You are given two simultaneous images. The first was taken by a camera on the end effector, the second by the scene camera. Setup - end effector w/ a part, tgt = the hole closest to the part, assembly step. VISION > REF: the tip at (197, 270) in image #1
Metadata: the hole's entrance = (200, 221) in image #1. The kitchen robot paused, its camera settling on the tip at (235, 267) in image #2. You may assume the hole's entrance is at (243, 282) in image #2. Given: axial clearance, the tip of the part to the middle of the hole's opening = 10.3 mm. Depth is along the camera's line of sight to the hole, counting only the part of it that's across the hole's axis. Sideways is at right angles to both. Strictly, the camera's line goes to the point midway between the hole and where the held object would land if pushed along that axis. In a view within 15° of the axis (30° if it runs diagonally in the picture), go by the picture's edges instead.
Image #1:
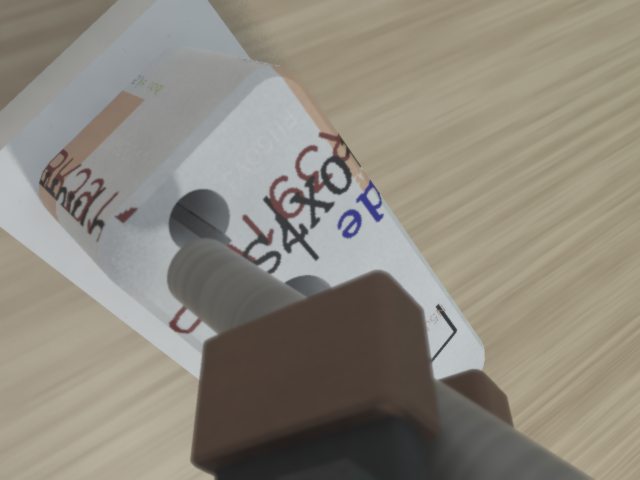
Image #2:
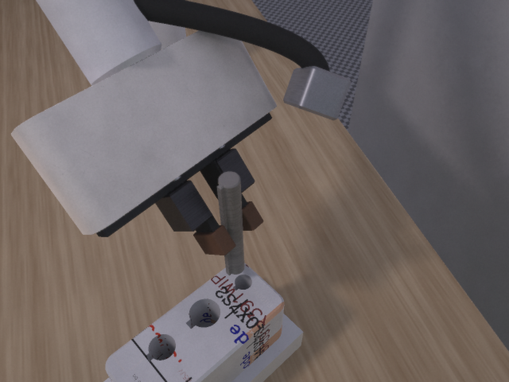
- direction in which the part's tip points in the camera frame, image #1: [-0.60, -0.31, 0.73]
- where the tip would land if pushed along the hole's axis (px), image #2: (236, 275)
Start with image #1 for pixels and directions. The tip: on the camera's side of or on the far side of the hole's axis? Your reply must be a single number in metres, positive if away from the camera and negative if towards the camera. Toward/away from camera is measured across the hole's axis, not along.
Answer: -0.001
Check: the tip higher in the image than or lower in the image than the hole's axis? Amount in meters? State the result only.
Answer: lower, 0.007 m
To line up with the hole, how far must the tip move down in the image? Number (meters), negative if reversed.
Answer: -0.007
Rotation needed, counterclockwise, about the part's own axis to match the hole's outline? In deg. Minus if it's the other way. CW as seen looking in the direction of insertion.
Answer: -5
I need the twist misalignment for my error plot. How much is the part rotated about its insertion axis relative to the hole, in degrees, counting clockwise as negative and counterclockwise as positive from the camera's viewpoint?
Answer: 5°
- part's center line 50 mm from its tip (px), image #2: (232, 224)
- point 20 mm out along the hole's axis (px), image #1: (254, 257)
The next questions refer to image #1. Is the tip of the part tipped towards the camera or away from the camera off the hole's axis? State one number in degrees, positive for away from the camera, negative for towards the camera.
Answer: -3
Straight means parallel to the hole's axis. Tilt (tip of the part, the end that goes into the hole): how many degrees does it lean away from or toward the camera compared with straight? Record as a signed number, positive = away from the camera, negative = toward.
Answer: -3°
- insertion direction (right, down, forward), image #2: [0.00, 0.67, 0.74]
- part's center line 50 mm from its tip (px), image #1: (409, 424)
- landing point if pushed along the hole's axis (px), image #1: (173, 250)
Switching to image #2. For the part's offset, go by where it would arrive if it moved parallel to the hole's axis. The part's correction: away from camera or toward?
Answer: Toward the camera.
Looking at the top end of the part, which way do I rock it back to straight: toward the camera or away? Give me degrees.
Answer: Away from the camera, 3°
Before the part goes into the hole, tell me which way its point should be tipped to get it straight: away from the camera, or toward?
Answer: Toward
